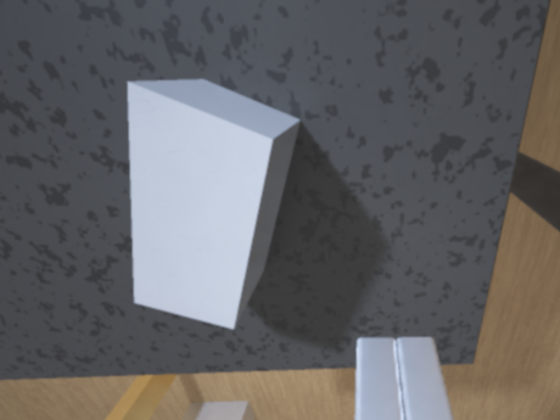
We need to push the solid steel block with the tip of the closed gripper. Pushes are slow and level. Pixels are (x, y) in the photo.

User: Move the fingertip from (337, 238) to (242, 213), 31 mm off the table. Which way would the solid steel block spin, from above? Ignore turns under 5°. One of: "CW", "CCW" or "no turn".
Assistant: no turn
